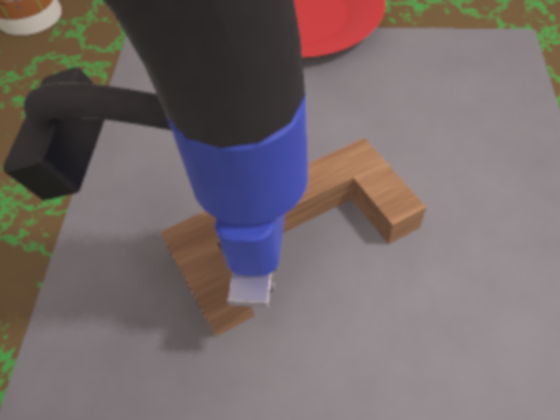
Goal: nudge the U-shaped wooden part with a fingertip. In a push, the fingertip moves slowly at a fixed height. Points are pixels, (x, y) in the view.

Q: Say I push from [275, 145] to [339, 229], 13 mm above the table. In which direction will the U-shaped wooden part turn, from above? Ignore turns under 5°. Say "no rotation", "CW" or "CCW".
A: CW
